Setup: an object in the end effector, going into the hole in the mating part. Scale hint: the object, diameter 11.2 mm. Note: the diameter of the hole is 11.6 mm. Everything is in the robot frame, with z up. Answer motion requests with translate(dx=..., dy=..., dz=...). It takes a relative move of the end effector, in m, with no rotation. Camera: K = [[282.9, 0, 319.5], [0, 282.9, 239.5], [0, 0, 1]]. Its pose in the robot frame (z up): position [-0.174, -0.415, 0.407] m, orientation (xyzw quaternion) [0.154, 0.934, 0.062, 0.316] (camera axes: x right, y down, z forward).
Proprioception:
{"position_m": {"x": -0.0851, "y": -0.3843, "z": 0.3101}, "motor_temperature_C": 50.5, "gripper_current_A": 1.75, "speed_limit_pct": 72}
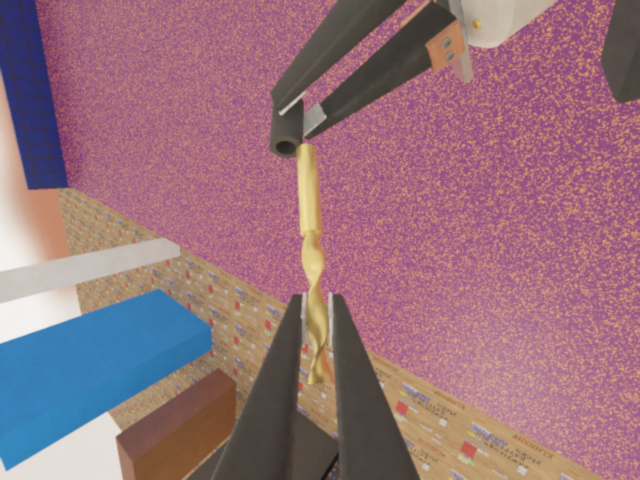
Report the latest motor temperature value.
50.5 C
